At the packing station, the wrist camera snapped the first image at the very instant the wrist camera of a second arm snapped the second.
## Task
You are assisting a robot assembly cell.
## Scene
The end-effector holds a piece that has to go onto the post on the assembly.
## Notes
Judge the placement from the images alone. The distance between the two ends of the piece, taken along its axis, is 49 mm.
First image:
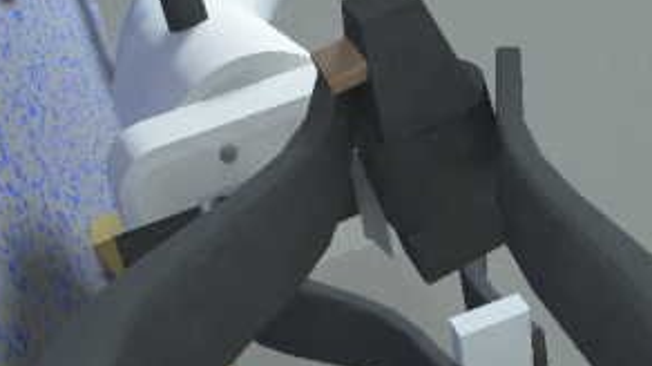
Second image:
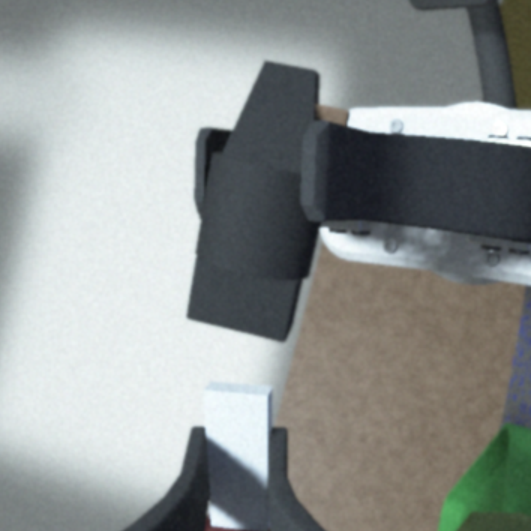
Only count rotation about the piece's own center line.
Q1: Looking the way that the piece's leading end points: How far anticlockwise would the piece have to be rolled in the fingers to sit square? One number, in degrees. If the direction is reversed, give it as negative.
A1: -28
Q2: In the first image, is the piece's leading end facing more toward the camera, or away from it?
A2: Away
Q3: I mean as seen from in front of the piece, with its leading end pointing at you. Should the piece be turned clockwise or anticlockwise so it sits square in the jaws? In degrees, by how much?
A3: Anticlockwise, 28°
